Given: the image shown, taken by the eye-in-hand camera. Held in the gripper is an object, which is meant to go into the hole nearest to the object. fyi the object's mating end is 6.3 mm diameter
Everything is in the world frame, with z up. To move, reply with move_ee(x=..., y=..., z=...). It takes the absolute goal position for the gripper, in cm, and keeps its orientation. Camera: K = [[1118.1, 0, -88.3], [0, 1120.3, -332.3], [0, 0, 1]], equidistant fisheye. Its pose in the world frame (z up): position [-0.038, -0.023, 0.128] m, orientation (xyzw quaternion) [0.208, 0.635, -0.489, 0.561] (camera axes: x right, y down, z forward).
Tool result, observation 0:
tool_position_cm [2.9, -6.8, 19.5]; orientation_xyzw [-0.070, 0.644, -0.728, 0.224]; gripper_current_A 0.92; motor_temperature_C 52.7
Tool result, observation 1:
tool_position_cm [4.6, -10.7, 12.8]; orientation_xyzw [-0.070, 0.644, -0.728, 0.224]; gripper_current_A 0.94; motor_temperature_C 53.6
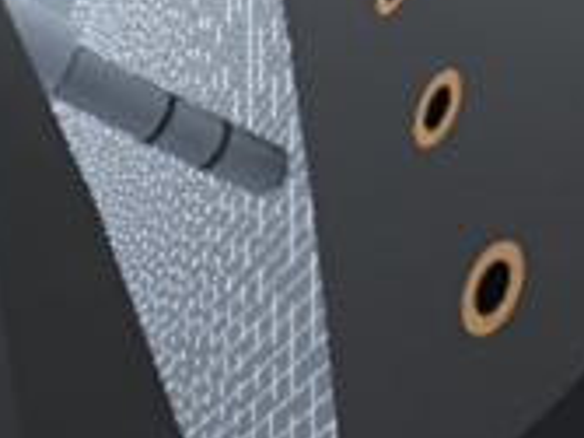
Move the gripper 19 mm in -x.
move_ee(x=2.7, y=-10.7, z=12.8)
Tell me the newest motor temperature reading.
53.6 C
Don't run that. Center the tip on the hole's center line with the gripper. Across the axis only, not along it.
move_ee(x=4.5, y=-10.0, z=12.8)
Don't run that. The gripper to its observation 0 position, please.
move_ee(x=2.9, y=-6.8, z=19.5)
